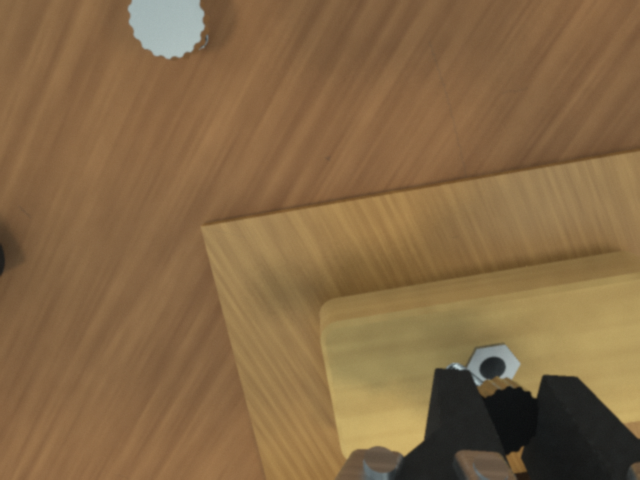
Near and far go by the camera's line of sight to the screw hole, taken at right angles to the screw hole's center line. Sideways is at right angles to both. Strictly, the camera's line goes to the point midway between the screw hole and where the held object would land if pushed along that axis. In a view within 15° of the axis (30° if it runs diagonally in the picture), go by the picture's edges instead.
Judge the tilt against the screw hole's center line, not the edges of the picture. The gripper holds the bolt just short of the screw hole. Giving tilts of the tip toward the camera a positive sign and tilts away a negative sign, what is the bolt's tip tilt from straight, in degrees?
-3°

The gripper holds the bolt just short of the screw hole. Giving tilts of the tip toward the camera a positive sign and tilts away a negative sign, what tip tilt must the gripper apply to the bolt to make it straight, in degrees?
+3°

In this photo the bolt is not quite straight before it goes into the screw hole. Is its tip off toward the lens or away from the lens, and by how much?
Away from the lens, 3°

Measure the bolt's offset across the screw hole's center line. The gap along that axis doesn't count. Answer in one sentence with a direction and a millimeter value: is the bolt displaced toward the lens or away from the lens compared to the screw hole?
It is displaced 5.9 mm toward the lens.

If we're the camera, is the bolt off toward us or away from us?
toward us

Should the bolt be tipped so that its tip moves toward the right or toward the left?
Its tip should move toward the right.

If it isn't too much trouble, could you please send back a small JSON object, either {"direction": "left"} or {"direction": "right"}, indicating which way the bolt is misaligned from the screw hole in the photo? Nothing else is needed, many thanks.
{"direction": "left"}

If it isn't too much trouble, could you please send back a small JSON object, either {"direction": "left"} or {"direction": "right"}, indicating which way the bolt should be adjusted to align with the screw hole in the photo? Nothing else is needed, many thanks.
{"direction": "right"}
